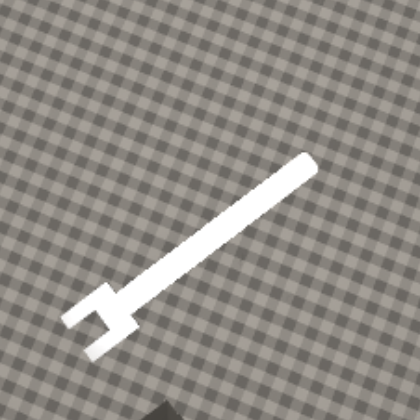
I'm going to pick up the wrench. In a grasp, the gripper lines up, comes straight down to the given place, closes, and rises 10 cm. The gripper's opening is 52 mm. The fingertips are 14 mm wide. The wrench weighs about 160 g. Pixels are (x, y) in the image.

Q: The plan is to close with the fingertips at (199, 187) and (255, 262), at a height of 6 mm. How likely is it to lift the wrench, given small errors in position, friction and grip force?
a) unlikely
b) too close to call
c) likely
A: b
